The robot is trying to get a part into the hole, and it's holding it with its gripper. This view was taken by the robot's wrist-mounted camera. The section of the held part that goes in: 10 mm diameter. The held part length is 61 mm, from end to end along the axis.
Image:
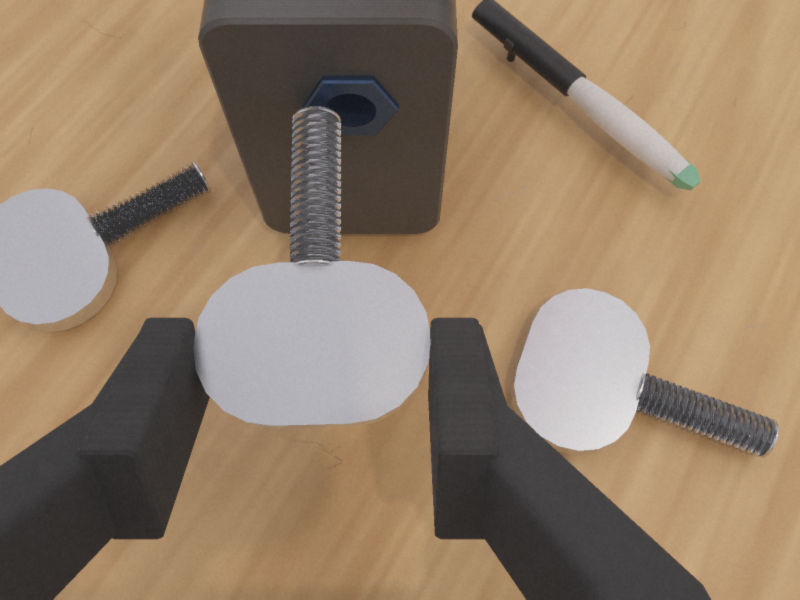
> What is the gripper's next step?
Swing the part's tail end 2° to the left and 7° nearer to the camera, pivoting on its leading end. Move the part 6.8 mm to the right and 1.7 mm nearer to the camera. Then guide it straight in.
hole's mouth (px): [350, 110]
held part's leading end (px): [316, 118]
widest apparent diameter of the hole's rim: 51 px
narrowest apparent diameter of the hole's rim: 33 px
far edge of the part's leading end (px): [316, 130]
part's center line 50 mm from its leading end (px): [314, 362]
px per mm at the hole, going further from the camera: 3.2
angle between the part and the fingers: 38°
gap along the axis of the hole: 1.2 mm
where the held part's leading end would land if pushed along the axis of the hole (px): [317, 113]
